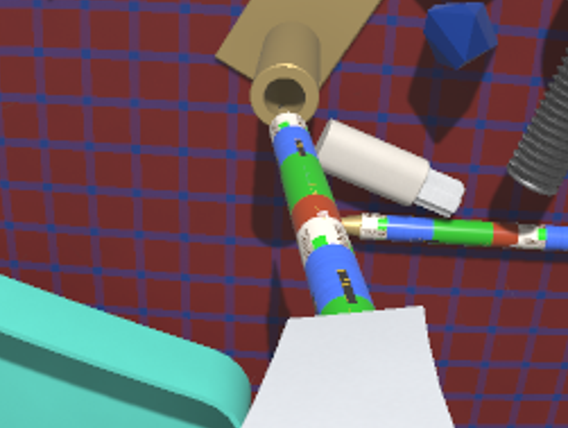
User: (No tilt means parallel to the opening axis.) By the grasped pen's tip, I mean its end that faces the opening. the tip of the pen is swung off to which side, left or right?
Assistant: left
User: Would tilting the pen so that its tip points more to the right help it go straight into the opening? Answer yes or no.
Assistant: yes
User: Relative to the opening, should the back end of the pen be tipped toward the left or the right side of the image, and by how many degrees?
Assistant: Toward the left side, 8 degrees
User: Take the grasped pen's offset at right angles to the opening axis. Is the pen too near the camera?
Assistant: Yes
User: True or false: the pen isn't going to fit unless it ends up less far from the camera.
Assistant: False
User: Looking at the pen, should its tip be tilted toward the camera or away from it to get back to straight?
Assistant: toward
